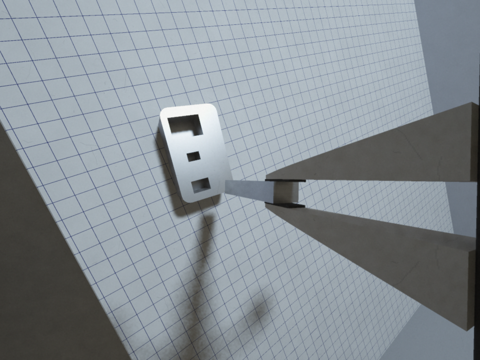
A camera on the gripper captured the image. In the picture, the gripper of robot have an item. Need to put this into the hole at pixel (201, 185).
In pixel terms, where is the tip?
(234, 186)
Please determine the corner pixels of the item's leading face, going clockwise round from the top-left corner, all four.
(225, 179), (243, 180), (242, 193), (224, 193)
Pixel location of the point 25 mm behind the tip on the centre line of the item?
(242, 187)
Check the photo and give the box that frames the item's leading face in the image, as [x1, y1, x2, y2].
[224, 179, 243, 193]
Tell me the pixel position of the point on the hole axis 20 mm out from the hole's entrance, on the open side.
(204, 185)
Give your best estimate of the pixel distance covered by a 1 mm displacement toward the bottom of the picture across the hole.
0.7
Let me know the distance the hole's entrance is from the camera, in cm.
27.7 cm
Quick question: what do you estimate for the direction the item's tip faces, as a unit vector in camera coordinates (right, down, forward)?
[-0.42, -0.01, 0.91]
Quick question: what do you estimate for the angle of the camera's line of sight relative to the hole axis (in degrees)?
14
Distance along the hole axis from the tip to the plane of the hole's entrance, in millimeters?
Hard to tell from nearly end-on: probably 26 to 54 mm. A side view would settle it.
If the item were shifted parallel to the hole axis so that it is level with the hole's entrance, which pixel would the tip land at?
(221, 185)
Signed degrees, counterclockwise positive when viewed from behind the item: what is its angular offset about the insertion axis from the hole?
-16
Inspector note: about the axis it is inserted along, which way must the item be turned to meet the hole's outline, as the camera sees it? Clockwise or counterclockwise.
counterclockwise
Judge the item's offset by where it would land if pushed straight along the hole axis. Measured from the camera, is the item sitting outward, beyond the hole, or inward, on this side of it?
Outward
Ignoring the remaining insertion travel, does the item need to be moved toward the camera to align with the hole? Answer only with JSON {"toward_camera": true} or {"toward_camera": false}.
{"toward_camera": true}
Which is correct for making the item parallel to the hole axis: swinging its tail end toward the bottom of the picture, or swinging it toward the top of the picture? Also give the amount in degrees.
0°
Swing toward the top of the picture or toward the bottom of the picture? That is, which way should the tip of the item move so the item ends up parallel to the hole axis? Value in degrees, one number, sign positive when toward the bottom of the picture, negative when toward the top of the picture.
0
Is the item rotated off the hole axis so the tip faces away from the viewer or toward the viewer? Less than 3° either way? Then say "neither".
neither
